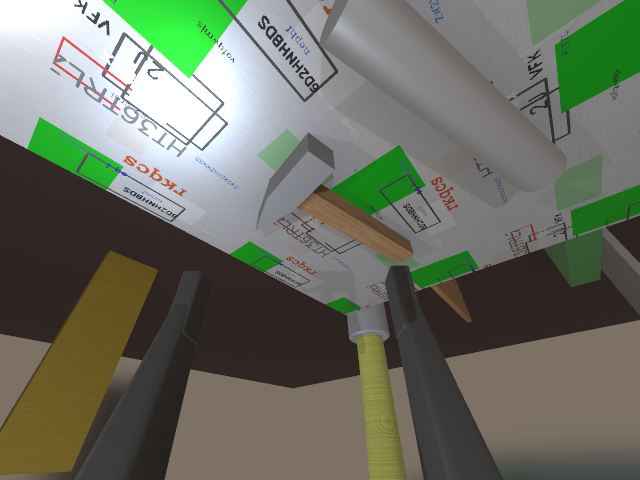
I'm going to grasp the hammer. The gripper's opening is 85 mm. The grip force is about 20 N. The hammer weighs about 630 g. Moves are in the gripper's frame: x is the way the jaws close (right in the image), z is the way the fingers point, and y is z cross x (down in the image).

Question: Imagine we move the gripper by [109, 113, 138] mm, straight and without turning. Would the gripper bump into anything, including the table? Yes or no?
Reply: Yes

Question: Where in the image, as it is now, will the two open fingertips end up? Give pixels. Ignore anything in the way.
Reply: [367, 222] and [441, 220]
